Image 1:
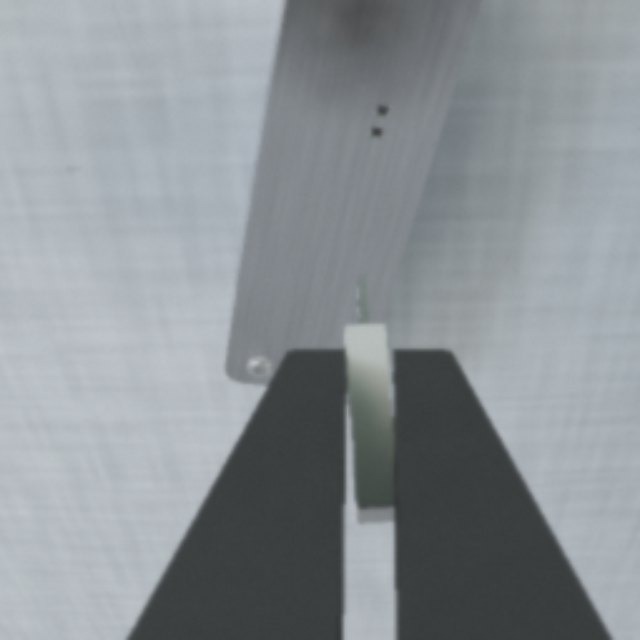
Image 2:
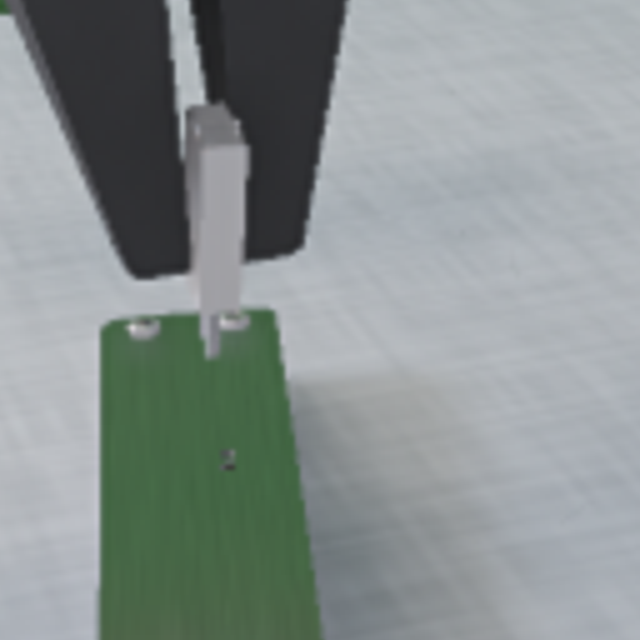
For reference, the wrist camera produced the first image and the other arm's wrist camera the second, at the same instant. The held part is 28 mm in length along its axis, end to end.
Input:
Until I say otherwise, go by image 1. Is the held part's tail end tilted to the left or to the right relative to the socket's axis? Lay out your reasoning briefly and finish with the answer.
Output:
Tip at [361, 282]
20 mm back along its center line: [371, 444]
If it were straight, that would be at [363, 421]
The difference has a component of 7.4 px to the right
At about 9.19 px/mm, that's 7.4 / 9.19 = 0.8 mm
Its tail end leans asin(0.8 / 20) = 2° that way, so its tip points to the left
Answer: Right

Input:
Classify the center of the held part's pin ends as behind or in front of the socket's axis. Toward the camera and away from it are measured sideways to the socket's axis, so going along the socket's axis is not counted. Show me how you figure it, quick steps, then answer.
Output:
Image 1: tip at [361, 282], socket at [380, 122]
Image 2: tip at [208, 343], socket at [227, 460]
Let g be the gap along the axis, d the offset away from image 1's camera, and s the offset to the right in image 1
s ≈ -2.8 mm
In image 1 it looks 18.8 mm out along the axis: 0.64 g + 0.77 d + 0.01 s = 18.8
In image 2 it looks 12.7 mm out along the axis: 0.91 g - 0.41 d + 0.09 s = 12.7
Solving: g = 18.4 mm, d = 9.2 mm
Answer: Behind

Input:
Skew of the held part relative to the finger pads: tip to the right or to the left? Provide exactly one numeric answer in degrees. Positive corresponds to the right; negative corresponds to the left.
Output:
-4

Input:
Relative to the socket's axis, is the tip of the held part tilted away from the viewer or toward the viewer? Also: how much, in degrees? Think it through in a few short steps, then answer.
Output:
If it were straight, the held part would be seen about 48° from end-on
It's seen about 65° from end-on
Its tail end leans 65 - 48 = 17° away from the viewer, so its tip points toward the viewer
Answer: 17 degrees toward

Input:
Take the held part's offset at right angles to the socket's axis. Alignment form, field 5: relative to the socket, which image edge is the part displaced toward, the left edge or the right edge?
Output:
Left edge

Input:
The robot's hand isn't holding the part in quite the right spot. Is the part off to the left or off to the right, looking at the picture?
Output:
It's off to the left.
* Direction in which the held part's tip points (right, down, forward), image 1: [-0.06, -0.88, 0.48]
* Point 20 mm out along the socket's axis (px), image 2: [211, 296]
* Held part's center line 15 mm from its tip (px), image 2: [212, 230]
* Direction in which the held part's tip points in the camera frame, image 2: [-0.13, 0.76, 0.63]
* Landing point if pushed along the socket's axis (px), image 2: [223, 497]
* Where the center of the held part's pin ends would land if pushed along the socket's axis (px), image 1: [359, 177]
